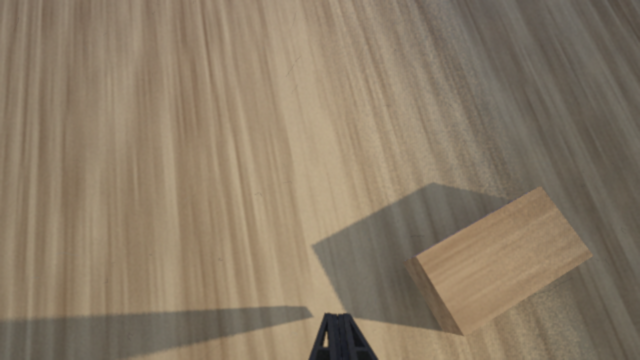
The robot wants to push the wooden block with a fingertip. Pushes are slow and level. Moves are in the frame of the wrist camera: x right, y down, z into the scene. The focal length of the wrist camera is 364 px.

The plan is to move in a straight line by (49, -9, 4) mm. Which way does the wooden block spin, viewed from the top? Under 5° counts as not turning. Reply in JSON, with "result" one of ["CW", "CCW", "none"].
{"result": "CCW"}

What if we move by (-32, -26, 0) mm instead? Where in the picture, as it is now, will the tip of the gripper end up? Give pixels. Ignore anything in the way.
(254, 251)
